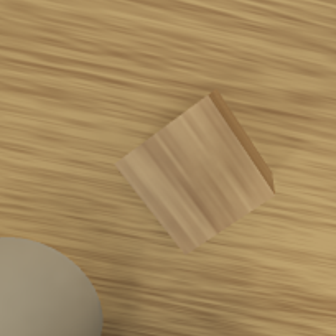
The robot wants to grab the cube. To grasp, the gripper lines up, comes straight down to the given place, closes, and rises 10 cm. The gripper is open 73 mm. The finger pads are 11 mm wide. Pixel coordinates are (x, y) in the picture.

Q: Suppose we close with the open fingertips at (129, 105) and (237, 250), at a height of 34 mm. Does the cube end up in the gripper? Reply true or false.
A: true
